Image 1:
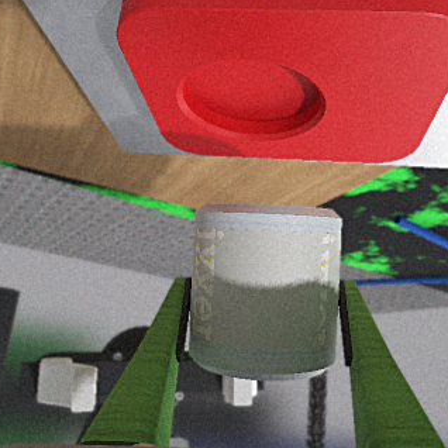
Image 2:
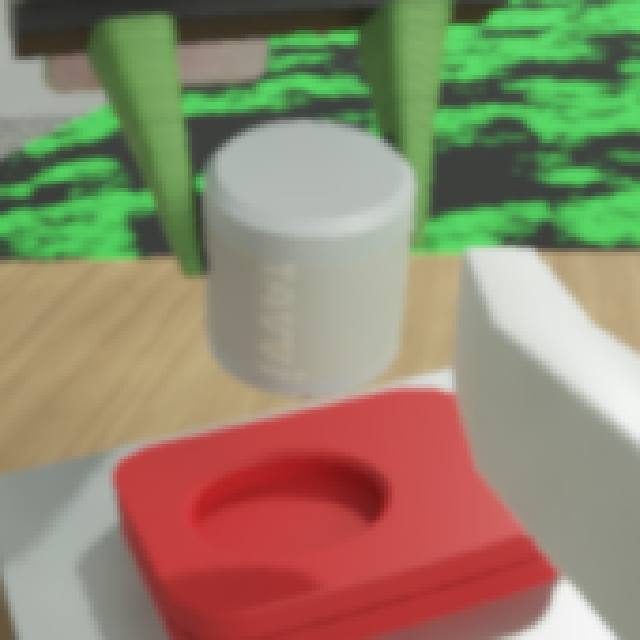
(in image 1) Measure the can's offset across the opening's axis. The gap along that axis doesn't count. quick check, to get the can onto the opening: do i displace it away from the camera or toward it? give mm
away from the camera, 3.5 mm
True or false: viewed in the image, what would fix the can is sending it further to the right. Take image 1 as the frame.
False
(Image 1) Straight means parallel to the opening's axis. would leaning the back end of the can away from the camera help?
no
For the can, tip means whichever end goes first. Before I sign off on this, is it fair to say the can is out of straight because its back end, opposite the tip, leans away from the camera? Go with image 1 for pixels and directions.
Yes
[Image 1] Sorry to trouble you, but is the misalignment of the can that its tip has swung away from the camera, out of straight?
No
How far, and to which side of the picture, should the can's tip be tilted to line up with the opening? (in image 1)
3° to the right
